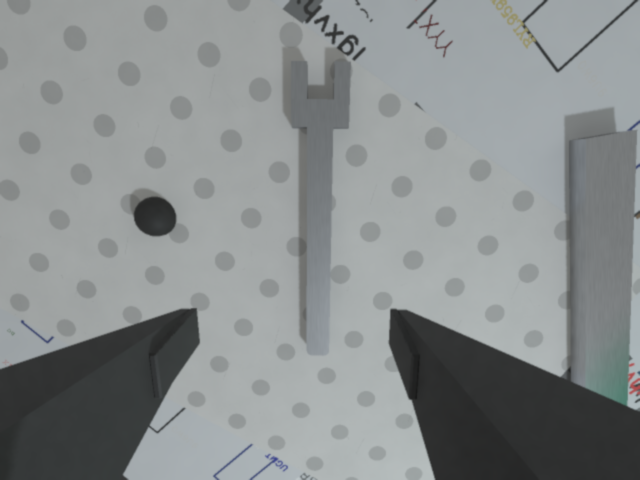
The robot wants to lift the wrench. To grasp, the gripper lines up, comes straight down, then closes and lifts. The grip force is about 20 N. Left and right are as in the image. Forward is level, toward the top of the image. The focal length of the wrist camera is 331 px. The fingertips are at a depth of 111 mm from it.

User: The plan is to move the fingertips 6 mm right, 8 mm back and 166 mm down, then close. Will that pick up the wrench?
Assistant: Yes.
